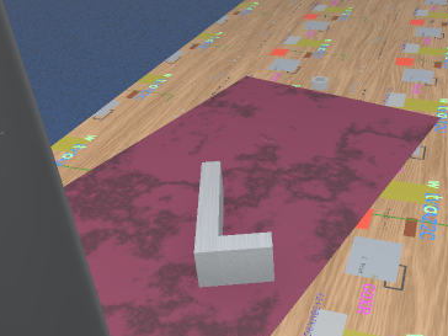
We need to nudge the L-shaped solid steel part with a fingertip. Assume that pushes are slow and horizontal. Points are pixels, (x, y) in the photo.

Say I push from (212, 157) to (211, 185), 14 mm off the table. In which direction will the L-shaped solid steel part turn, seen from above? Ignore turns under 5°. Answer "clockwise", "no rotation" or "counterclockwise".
no rotation
